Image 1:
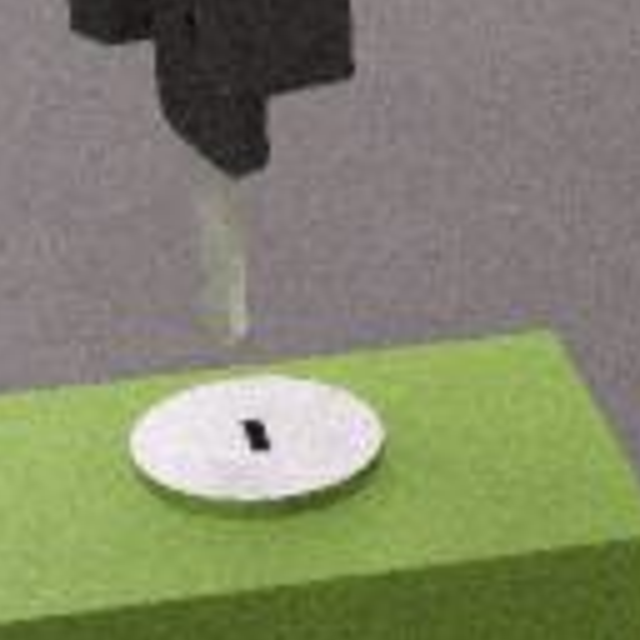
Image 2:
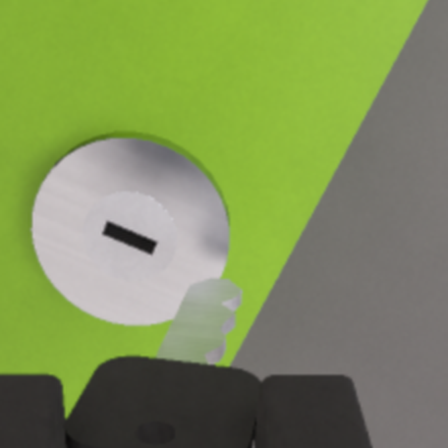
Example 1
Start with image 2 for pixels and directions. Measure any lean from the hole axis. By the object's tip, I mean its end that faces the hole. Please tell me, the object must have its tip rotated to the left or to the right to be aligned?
To the left.

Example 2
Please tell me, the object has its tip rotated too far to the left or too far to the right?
Too far to the right.

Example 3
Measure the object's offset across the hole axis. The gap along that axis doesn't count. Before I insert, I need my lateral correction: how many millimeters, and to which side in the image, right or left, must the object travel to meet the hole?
13.4 mm, left

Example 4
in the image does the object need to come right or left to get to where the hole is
left

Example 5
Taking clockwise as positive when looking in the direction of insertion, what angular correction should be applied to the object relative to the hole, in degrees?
22°

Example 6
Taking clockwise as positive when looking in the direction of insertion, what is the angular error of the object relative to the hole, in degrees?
-22°

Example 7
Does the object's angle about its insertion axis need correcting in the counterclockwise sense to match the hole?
No.

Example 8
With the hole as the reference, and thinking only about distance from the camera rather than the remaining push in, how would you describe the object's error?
Further from the camera than the target

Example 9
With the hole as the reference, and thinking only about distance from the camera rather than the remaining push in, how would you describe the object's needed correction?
Closer to the camera

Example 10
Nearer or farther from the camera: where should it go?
nearer

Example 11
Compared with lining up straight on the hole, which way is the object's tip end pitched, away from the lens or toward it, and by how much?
Away from the lens, 2°
